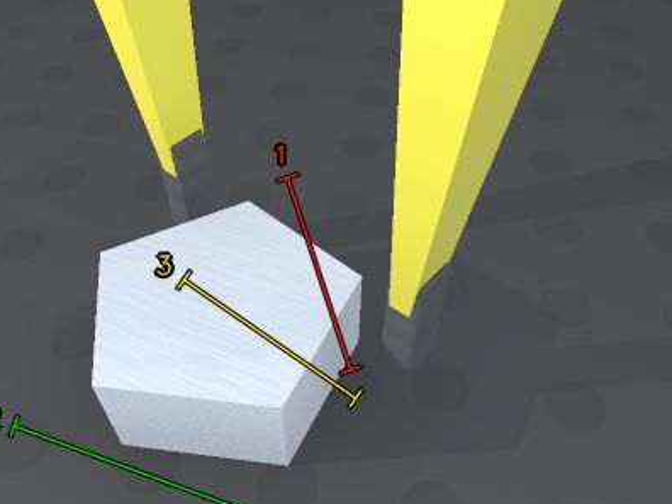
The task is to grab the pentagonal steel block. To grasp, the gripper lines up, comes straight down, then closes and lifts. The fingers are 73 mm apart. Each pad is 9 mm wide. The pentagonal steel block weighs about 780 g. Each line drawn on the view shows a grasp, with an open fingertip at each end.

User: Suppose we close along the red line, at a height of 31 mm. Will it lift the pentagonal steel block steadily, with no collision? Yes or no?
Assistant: No
